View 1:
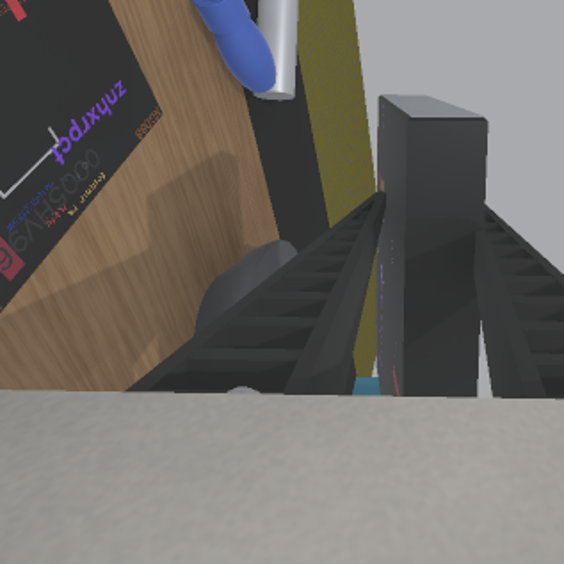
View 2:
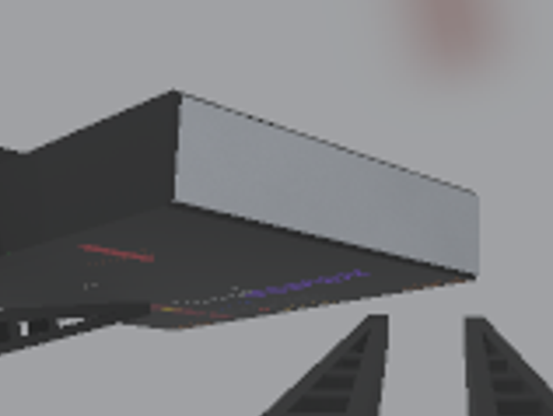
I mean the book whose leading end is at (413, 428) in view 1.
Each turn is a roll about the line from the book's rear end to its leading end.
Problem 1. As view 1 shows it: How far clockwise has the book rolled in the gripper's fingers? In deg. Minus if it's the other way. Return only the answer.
-10.9
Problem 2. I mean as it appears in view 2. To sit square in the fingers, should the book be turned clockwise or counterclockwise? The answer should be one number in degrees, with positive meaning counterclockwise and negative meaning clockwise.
10.9
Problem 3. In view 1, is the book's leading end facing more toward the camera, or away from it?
away
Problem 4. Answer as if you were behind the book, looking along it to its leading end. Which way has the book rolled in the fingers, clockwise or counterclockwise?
counterclockwise
